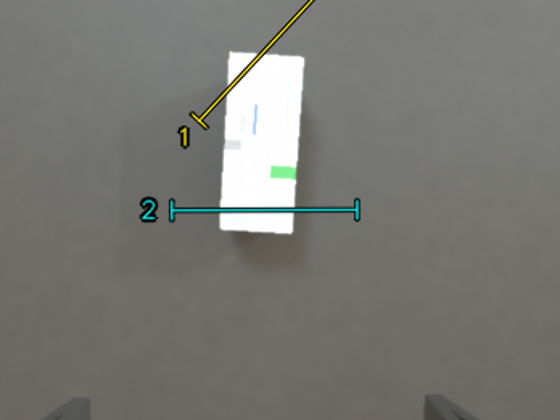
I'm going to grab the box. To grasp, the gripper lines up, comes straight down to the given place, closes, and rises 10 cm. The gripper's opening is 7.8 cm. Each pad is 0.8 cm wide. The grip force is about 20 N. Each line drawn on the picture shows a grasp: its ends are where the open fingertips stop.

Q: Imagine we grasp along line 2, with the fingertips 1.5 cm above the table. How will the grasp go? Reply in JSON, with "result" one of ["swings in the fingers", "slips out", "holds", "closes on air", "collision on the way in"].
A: {"result": "holds"}
